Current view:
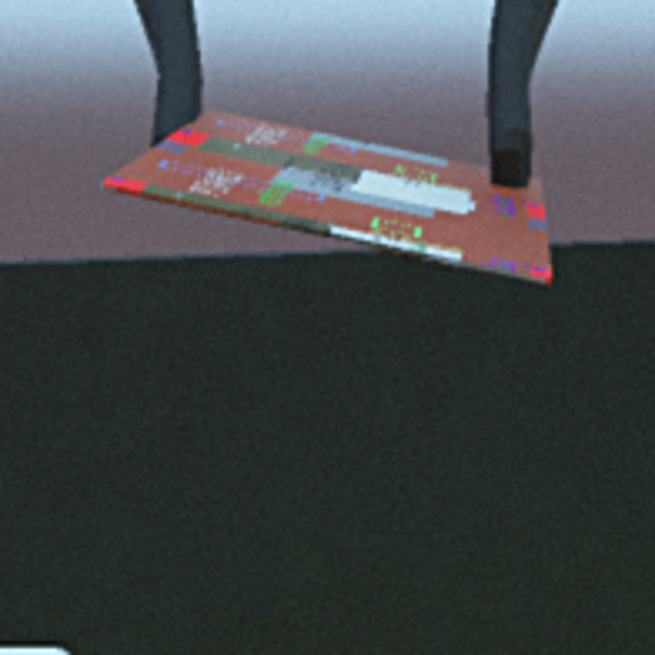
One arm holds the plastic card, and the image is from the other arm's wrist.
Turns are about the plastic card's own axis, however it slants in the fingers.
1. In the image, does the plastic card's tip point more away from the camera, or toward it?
toward
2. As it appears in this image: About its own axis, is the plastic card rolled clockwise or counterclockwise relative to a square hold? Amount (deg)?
clockwise, 12°
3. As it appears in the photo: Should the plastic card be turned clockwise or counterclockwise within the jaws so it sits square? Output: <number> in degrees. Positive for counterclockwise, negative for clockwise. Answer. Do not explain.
12
